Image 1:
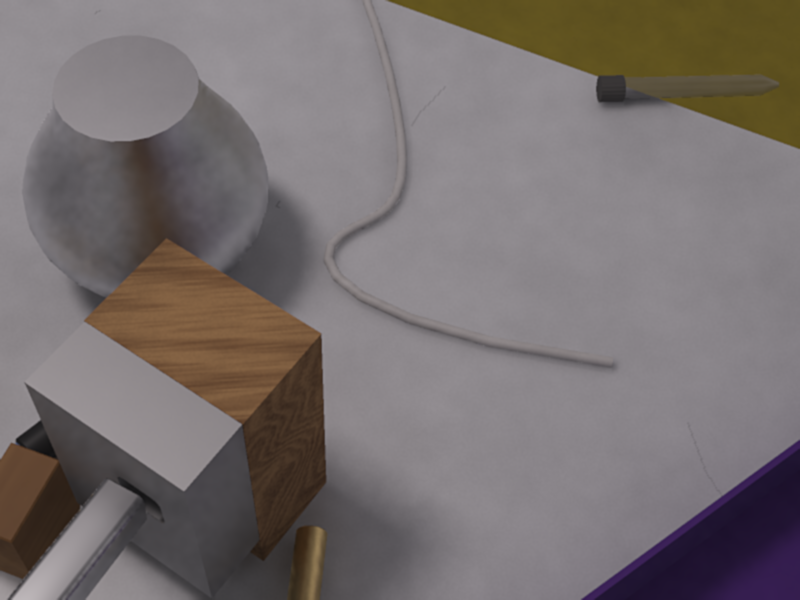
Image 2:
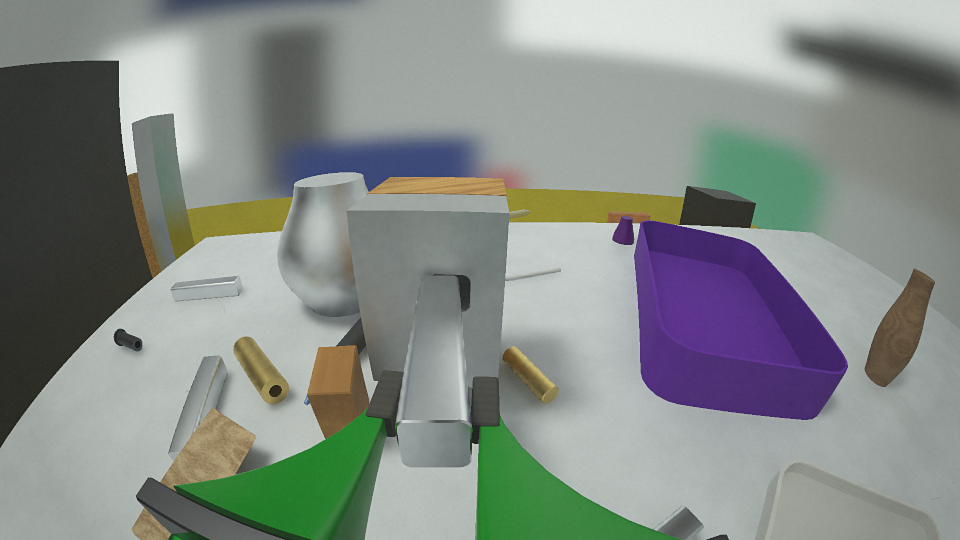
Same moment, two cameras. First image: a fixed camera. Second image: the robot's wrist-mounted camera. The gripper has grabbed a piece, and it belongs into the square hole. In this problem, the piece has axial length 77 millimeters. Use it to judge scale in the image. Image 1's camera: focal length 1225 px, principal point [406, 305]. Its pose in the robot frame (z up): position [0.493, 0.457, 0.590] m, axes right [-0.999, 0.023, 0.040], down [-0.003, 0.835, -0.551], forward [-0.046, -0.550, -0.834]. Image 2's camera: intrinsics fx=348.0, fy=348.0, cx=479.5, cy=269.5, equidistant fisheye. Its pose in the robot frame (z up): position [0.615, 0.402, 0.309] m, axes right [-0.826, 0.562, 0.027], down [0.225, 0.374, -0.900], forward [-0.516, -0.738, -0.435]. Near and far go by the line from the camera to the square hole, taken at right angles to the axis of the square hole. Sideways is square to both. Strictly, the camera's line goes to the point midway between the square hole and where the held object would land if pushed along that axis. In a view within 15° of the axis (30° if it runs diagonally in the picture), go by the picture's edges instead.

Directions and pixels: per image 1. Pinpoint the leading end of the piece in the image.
[126, 498]
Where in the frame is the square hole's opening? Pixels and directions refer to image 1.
[141, 500]
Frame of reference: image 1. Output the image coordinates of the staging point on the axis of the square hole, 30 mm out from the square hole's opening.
[73, 576]
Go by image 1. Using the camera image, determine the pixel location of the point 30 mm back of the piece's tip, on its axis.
[65, 576]
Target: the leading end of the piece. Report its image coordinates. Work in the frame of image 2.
[439, 292]
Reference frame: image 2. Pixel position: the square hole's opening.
[449, 293]
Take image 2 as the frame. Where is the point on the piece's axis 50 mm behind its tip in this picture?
[436, 370]
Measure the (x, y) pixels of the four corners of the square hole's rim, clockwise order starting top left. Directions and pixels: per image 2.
[427, 274], [470, 276], [469, 312], [429, 310]
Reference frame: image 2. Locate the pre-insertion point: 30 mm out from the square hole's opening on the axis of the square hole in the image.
[439, 339]
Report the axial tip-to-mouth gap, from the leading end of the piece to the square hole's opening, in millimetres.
2.7 mm
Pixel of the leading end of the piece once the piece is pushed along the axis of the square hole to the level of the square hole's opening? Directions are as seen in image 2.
[440, 289]
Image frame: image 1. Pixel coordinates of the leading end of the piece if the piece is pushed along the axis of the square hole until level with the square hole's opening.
[132, 492]
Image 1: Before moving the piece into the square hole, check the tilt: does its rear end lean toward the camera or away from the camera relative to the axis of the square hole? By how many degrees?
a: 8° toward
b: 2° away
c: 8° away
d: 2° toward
a
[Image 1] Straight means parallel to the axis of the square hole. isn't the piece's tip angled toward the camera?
no
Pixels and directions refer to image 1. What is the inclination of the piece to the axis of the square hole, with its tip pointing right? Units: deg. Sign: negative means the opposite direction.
-3
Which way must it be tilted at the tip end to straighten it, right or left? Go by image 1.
right
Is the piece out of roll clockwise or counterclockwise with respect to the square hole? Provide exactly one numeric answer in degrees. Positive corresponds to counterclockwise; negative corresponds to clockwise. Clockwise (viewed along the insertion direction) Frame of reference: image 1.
0
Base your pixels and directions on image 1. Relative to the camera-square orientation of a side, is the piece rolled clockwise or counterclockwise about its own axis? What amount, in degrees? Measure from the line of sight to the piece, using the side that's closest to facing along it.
counterclockwise, 22°
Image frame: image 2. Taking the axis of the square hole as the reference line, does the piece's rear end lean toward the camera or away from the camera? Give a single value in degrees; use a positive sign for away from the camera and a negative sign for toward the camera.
-7
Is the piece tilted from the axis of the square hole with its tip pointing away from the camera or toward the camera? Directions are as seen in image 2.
away
